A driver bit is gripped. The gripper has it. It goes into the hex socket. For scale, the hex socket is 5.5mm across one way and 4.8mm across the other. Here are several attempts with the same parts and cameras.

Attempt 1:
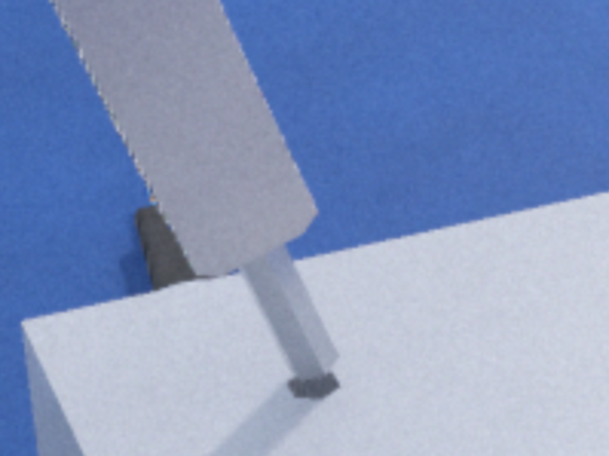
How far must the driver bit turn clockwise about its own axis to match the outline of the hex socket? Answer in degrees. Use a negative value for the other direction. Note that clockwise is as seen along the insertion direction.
6.7
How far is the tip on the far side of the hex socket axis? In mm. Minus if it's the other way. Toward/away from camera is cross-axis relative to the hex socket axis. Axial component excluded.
1.5
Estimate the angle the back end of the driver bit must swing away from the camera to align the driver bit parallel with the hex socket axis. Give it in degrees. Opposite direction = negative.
5.6
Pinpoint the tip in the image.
[315, 365]
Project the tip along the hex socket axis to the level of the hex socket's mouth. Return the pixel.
[315, 375]

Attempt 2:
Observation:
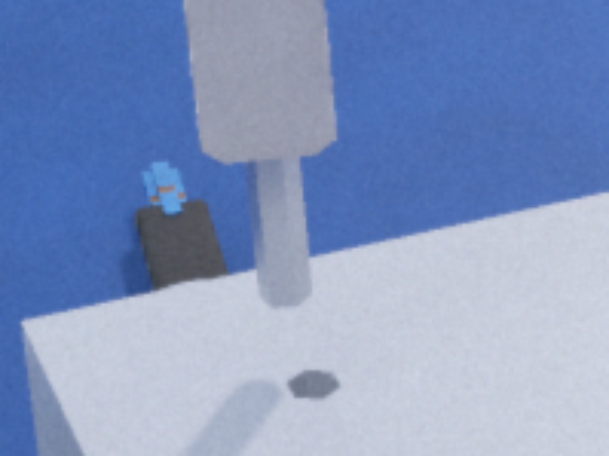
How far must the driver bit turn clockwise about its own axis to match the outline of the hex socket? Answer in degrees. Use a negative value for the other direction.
7.8
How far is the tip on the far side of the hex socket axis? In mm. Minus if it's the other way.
6.5
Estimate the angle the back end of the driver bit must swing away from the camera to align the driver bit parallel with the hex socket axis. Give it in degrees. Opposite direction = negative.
-2.0
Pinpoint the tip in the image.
[286, 297]
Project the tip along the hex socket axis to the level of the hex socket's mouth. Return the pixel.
[289, 348]

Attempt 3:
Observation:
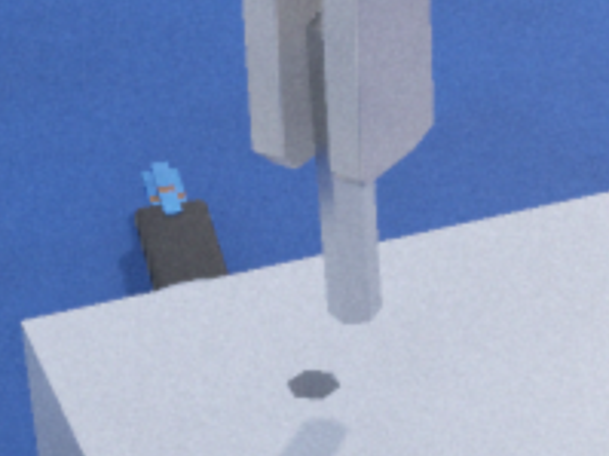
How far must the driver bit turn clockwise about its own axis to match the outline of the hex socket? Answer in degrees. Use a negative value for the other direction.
16.2
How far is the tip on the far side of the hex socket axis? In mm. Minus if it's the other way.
1.2
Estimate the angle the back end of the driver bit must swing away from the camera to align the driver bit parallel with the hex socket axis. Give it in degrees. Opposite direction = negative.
2.5
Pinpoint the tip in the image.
[355, 312]
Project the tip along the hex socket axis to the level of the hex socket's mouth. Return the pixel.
[358, 374]

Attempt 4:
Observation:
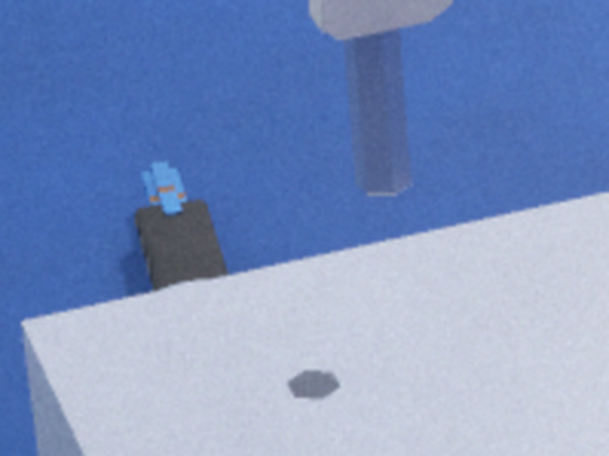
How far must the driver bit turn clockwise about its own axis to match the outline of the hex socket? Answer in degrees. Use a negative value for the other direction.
3.6
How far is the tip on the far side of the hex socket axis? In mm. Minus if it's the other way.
0.7
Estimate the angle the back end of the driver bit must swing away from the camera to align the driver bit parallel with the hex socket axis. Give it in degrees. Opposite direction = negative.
-6.6
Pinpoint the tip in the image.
[383, 187]
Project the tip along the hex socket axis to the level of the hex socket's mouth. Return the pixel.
[392, 375]

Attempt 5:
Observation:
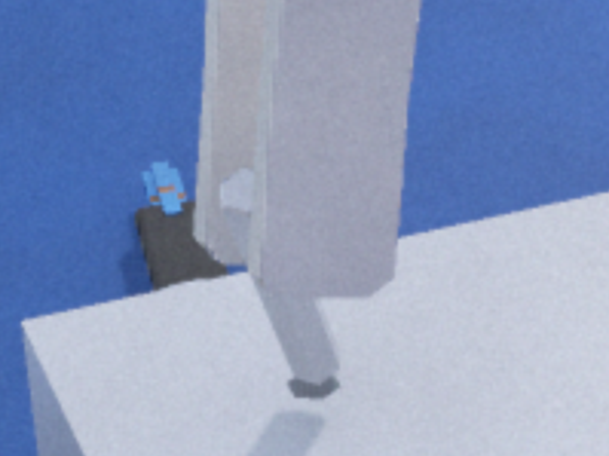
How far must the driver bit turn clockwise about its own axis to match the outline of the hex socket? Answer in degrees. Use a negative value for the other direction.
-15.8
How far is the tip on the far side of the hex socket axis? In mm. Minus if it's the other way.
-1.0
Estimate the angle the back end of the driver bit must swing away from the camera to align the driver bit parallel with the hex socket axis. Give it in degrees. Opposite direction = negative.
27.0
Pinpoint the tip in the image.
[316, 362]
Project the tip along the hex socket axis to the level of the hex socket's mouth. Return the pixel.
[318, 390]

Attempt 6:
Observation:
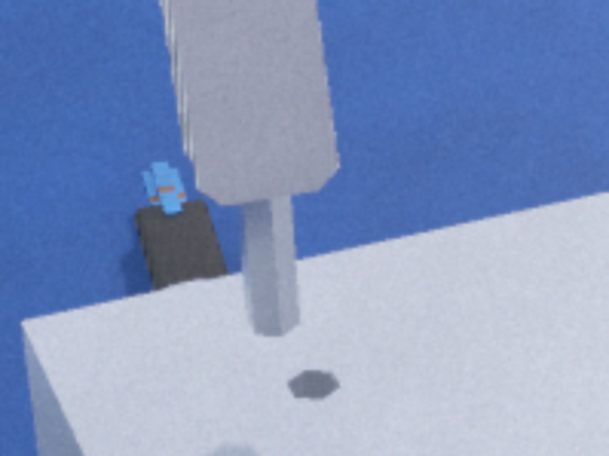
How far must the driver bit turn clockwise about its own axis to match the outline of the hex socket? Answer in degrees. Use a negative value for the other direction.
-0.8
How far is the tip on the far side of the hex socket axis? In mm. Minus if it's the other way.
-0.9
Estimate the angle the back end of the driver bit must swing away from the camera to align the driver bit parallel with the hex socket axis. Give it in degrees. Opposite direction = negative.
6.1
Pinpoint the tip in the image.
[273, 323]
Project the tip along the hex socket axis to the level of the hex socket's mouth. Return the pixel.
[278, 392]

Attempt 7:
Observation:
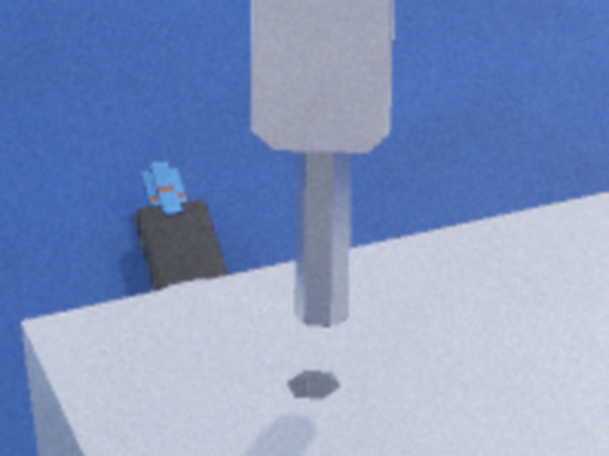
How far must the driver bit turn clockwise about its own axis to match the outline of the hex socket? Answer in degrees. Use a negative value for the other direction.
2.1
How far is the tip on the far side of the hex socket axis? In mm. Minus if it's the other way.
0.8
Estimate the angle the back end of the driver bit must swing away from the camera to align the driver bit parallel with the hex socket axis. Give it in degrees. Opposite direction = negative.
-15.1
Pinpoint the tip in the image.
[321, 320]
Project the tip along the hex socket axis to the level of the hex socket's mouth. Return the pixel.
[325, 379]

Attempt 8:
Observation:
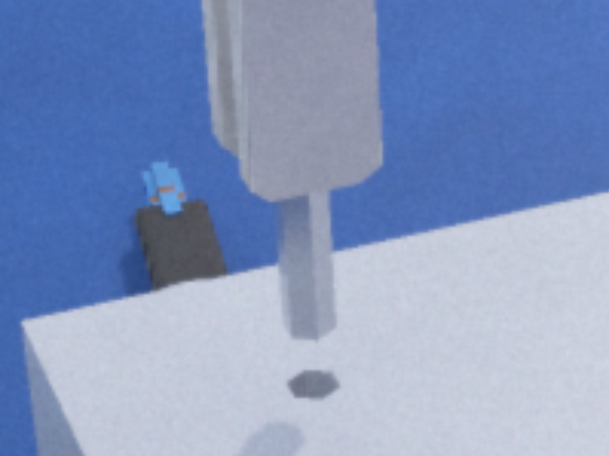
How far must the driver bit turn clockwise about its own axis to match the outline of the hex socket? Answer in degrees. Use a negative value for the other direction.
0.0
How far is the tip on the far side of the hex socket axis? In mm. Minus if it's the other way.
0.0
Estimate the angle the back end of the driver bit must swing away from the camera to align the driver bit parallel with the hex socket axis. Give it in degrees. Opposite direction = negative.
0.0
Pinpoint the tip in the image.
[309, 328]
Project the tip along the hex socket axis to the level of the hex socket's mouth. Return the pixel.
[313, 384]
